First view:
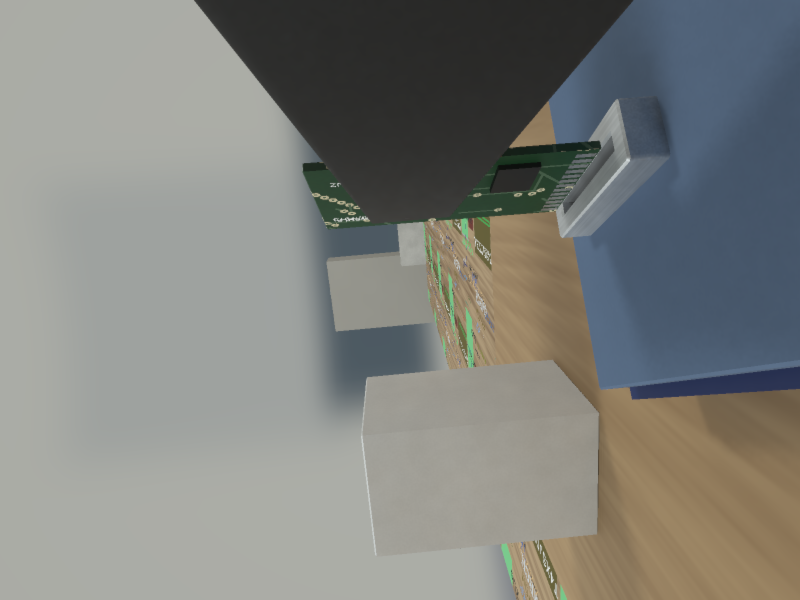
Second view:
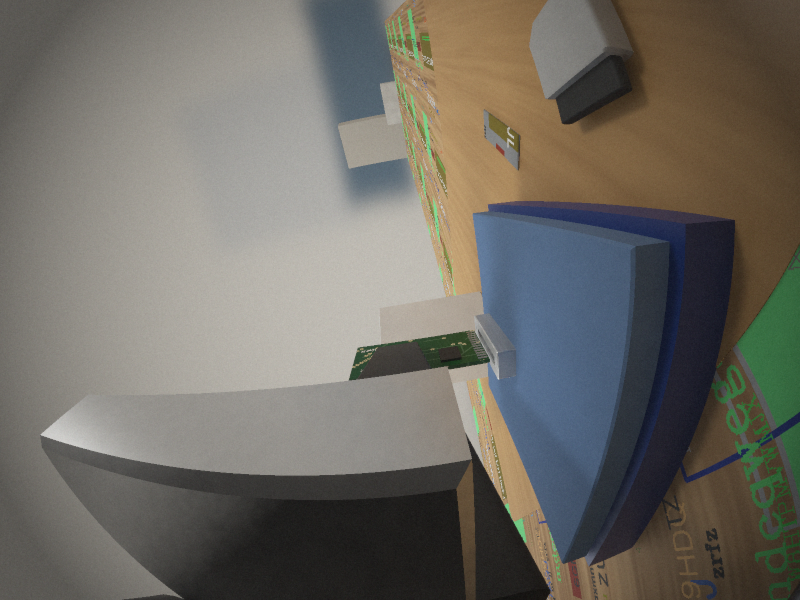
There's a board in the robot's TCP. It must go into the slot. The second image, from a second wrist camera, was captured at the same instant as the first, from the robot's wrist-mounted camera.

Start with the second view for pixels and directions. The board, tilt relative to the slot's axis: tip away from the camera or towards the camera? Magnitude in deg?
0.2° away

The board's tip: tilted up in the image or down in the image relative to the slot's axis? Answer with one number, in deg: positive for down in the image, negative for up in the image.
0.5

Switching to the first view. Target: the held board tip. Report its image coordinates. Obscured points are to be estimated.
[575, 180]

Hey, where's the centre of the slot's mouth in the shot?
[583, 180]

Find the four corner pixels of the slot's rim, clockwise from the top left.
[610, 134], [613, 149], [562, 214], [560, 202]

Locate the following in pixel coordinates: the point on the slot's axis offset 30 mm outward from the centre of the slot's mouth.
[435, 192]

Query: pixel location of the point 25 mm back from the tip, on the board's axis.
[452, 190]

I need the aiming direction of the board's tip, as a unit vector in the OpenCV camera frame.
[1.00, -0.08, 0.02]

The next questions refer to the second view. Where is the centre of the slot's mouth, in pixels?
[484, 344]

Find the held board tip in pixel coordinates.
[481, 344]

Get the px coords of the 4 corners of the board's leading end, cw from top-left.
[474, 329], [489, 358], [490, 362], [474, 333]

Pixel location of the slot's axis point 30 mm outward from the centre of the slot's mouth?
[412, 356]

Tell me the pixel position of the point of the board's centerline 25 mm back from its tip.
[420, 354]

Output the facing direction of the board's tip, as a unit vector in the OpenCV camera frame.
[0.99, -0.15, -0.06]

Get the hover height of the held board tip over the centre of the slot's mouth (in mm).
1

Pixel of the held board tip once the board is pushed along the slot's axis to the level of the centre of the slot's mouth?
[484, 343]

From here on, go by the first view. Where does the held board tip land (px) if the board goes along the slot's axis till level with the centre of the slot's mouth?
[582, 180]

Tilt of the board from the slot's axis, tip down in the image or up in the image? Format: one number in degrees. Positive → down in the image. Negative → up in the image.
0.5
